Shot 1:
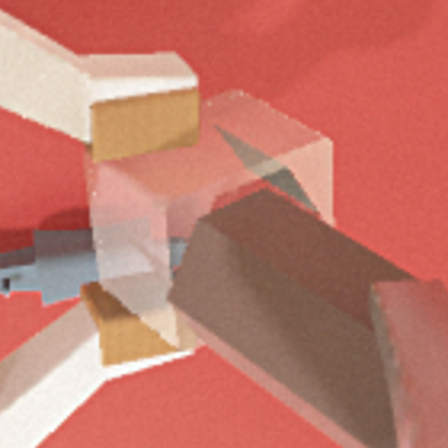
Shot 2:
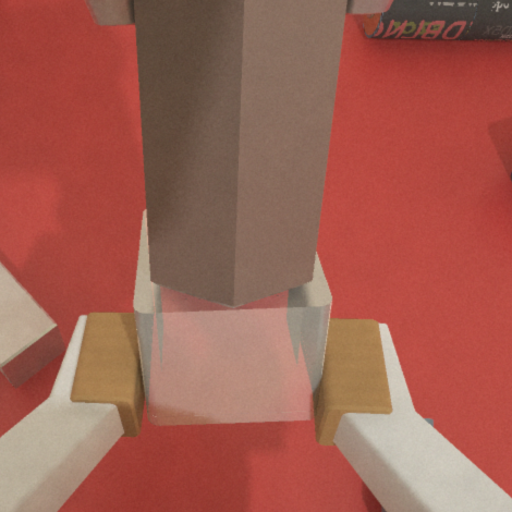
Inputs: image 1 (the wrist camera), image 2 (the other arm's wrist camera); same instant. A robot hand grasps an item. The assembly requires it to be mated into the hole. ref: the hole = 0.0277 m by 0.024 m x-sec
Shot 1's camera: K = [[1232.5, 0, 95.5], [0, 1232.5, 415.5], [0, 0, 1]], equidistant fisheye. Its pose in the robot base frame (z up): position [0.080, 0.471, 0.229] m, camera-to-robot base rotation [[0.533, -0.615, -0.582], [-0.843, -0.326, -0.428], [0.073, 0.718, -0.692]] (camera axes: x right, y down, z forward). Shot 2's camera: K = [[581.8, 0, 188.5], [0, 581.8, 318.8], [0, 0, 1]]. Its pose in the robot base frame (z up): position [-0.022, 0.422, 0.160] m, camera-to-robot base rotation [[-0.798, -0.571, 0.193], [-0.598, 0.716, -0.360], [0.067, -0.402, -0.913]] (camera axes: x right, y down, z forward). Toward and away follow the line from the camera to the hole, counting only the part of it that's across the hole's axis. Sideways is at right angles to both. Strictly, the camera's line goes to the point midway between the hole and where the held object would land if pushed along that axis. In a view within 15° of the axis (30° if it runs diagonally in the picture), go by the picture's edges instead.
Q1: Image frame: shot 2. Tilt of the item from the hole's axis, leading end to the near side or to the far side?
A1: Near side

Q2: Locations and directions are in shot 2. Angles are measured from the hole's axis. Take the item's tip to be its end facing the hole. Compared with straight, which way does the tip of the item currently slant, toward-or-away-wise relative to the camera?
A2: Toward the camera

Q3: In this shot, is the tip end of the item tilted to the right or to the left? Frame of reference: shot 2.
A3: It's tilted to the left.

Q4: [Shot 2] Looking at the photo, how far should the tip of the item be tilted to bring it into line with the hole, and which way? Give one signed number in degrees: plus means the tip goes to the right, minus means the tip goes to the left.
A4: 2°

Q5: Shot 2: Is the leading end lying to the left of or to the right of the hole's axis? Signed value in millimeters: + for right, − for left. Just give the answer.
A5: 0.4

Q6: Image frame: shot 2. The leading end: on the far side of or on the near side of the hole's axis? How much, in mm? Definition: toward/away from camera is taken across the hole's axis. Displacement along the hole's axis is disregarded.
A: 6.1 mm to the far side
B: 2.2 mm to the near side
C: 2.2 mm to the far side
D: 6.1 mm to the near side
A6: D

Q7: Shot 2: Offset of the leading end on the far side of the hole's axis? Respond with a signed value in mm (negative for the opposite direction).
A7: -6.1

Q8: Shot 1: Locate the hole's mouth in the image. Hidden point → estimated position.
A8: [255, 246]

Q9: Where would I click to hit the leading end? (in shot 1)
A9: [228, 262]

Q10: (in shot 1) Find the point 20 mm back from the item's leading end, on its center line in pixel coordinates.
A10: [316, 321]

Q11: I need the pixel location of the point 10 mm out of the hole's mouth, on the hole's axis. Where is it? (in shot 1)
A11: [295, 273]

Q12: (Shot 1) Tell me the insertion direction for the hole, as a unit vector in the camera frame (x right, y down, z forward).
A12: [-0.52, -0.51, 0.69]

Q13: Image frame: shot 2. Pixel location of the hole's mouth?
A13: [226, 249]

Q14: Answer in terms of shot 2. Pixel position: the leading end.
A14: [229, 265]

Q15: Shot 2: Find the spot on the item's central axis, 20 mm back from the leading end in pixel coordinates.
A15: [232, 135]

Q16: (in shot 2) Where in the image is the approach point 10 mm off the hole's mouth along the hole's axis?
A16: [226, 193]

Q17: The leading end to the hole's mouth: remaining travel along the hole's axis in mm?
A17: 0.9 mm

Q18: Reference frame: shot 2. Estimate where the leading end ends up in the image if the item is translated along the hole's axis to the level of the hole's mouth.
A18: [229, 270]

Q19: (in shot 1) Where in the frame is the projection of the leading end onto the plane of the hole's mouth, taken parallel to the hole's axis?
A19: [225, 260]
